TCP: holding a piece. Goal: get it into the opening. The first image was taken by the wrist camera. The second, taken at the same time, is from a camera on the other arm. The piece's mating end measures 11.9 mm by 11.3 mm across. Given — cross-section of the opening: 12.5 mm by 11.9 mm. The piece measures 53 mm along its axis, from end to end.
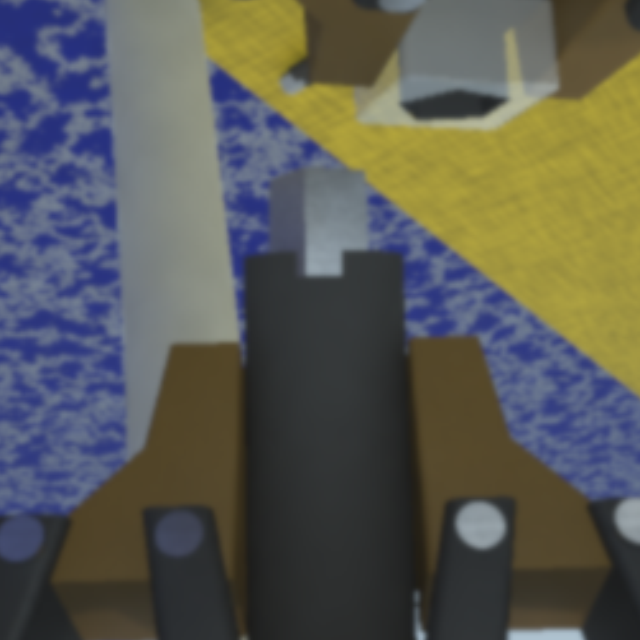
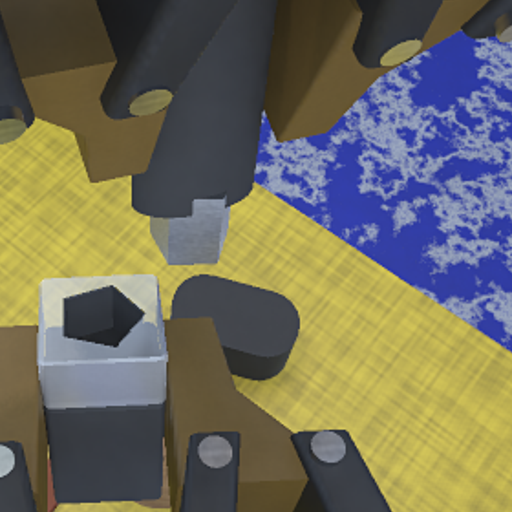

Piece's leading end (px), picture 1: (321, 177)
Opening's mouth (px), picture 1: (453, 106)
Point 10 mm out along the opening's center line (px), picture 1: (457, 190)
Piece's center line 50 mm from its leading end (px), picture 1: (331, 624)
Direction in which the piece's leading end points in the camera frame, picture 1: [-0.02, -0.98, 0.20]
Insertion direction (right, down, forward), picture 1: [-0.03, -0.98, 0.20]
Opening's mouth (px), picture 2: (100, 315)
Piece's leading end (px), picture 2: (189, 243)
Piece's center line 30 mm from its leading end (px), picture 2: (201, 65)
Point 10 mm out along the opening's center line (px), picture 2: (98, 266)
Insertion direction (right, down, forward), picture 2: [0.03, 0.75, 0.67]
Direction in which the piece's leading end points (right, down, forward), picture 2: [0.02, 0.74, 0.67]
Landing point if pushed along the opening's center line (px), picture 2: (187, 278)
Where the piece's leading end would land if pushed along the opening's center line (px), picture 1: (320, 117)
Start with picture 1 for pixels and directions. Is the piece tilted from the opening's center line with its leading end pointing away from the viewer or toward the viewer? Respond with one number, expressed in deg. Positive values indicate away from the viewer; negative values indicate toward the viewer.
0
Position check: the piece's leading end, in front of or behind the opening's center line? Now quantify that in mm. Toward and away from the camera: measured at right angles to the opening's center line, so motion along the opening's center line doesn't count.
Behind, 2.2 mm
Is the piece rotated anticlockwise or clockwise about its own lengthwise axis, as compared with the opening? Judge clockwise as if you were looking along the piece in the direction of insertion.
Anticlockwise
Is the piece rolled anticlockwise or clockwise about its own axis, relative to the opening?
Anticlockwise
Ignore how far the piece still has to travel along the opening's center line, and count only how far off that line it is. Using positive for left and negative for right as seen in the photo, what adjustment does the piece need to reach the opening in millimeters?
-15.7 mm
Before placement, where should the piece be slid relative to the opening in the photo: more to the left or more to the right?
It should be slid more to the right.
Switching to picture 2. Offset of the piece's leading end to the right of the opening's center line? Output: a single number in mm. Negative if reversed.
13.4
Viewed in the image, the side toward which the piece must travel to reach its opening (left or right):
Left
